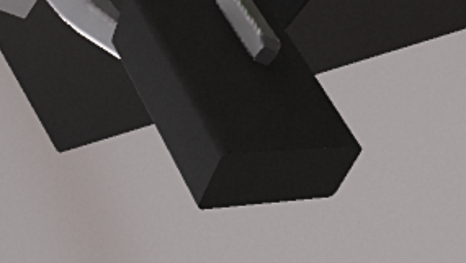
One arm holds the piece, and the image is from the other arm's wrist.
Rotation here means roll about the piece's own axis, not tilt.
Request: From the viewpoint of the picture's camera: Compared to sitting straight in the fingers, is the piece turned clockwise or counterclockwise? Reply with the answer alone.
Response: counterclockwise
